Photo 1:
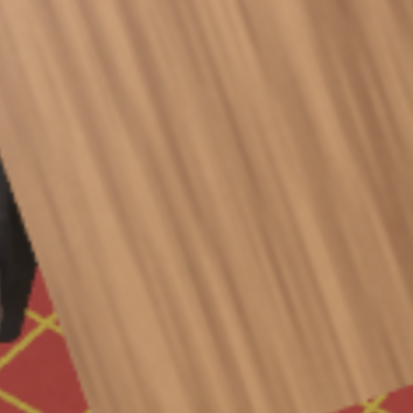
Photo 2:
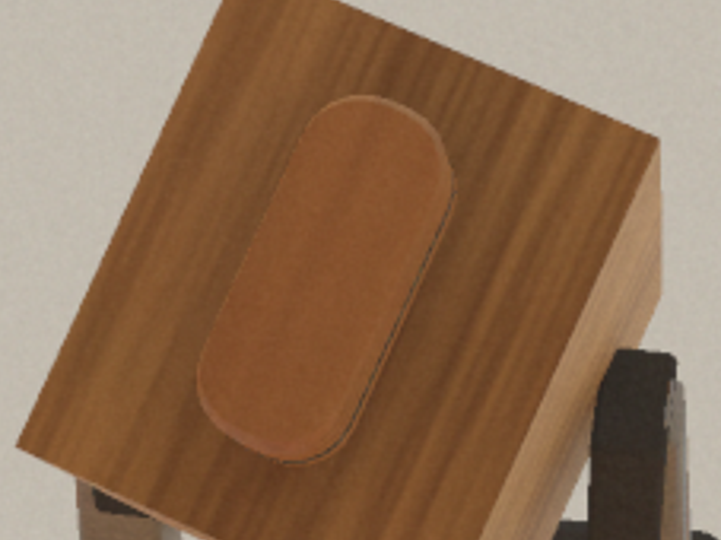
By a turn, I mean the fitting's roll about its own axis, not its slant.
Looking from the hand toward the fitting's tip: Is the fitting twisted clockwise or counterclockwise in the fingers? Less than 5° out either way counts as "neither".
Counterclockwise
